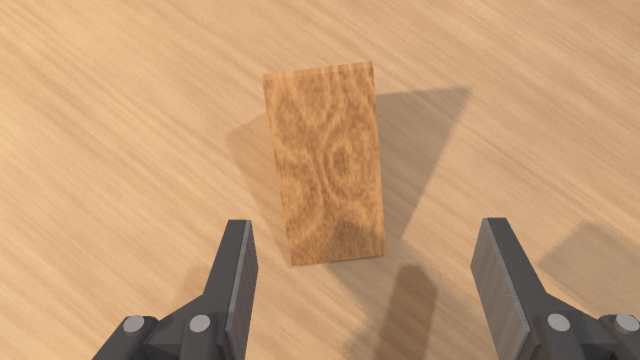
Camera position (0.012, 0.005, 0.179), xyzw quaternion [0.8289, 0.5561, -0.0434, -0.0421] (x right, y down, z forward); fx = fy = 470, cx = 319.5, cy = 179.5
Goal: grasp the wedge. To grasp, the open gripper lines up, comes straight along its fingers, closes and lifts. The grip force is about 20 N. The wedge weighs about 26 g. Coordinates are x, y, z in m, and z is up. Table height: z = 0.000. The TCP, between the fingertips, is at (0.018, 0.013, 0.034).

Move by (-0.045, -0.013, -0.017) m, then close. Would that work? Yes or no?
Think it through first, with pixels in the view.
Open fingertips: (181, 138) and (371, 135)
Their height above the table: 0.017 m
Way in: a finger hits the wedge at (373, 177).
Answer: No

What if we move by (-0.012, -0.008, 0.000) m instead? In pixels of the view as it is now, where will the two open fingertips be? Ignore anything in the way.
(217, 217) and (435, 216)

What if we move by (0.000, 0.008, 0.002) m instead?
(278, 234) and (502, 233)
